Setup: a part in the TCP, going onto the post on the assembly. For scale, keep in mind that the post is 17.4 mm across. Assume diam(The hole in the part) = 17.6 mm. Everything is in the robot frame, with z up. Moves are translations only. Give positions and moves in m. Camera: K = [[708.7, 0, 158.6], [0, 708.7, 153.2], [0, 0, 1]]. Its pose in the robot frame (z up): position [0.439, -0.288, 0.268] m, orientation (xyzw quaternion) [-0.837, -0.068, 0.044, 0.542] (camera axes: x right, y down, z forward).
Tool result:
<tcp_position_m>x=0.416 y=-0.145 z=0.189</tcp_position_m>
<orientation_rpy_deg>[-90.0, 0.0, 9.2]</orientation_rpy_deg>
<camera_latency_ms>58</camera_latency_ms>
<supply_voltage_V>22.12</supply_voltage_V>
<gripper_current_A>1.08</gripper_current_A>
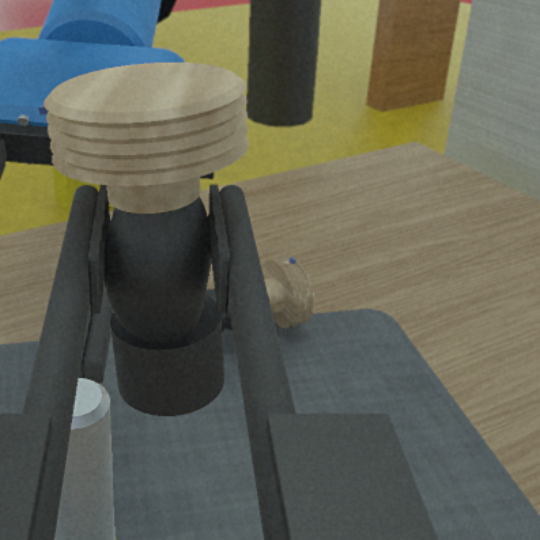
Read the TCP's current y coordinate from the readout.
-0.145 m

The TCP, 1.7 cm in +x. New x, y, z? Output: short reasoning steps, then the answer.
Now at x=0.416 y=-0.145 z=0.189
Move by x=0.017 y=0.000 z=0.000
x: 0.416 + 0.017 = 0.433
y: -0.145 + 0.000 = -0.145
z: 0.189 + 0.000 = 0.189
Answer: x=0.433 y=-0.145 z=0.189

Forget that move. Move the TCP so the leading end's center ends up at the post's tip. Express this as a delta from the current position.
x=-0.025 y=0.003 z=-0.011
